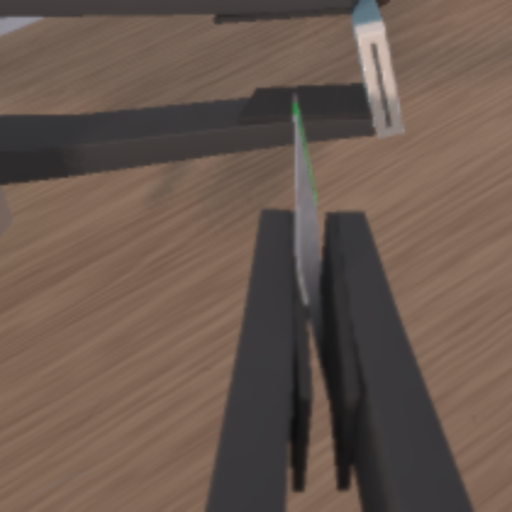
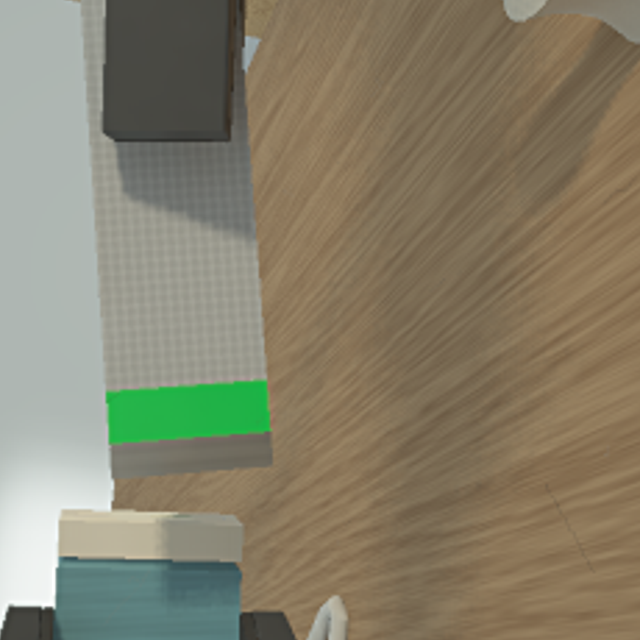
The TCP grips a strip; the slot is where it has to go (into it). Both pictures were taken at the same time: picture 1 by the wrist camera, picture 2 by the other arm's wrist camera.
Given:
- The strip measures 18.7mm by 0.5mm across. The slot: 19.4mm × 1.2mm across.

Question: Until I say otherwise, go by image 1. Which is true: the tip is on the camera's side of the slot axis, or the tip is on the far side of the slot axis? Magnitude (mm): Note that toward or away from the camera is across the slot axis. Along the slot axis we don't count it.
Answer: far side, 3.4 mm
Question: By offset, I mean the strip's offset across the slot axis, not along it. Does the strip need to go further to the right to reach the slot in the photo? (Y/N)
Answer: Y
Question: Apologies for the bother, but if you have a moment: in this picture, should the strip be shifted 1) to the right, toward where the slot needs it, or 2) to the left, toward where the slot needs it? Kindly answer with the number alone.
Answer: 1
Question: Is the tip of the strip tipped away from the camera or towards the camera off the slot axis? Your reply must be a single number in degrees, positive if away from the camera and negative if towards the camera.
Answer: 7
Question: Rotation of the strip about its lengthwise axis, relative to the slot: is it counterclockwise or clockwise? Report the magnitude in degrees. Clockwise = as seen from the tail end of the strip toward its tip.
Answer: 0°
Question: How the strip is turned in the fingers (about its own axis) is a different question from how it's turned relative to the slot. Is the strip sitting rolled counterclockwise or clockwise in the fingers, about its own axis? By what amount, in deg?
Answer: counterclockwise, 15°
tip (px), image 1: [304, 138]
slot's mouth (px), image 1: [381, 86]
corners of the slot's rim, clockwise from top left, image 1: [370, 44], [376, 43], [392, 127], [387, 128]
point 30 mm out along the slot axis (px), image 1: [406, 169]
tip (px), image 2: [192, 472]
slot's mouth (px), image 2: [150, 515]
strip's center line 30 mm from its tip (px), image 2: [174, 212]
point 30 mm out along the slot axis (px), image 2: [160, 289]
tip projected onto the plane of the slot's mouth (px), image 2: [189, 547]
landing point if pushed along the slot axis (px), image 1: [302, 116]
